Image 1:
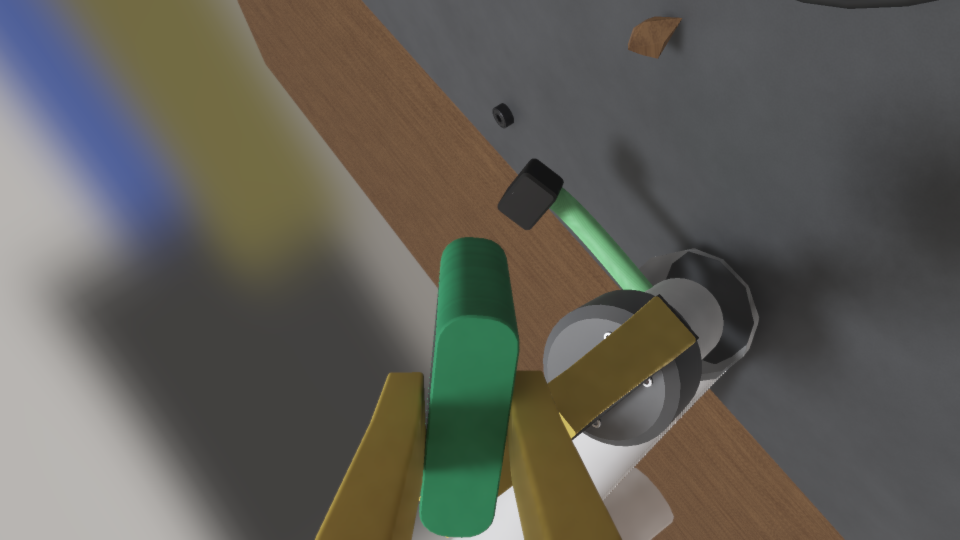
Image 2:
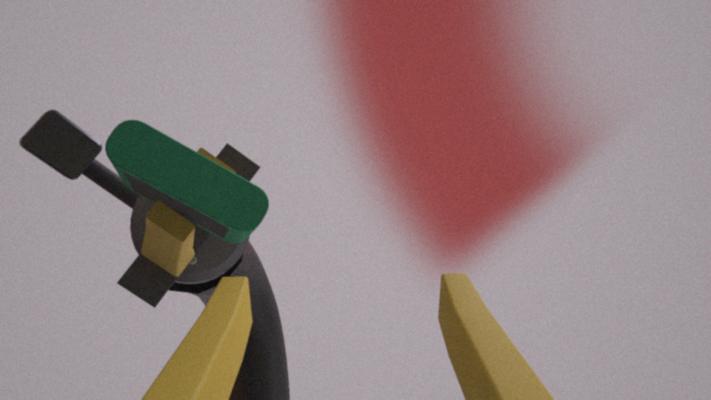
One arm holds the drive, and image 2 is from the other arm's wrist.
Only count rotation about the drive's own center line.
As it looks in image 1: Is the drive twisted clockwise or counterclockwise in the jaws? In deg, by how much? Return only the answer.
6° clockwise

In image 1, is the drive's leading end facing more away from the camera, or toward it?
away

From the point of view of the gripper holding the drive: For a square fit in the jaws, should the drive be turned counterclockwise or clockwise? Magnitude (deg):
6° counterclockwise

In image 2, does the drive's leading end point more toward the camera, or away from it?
toward

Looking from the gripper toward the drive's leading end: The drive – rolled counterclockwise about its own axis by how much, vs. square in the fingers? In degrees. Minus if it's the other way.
-6

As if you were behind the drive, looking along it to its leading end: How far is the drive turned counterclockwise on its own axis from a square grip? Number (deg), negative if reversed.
-6
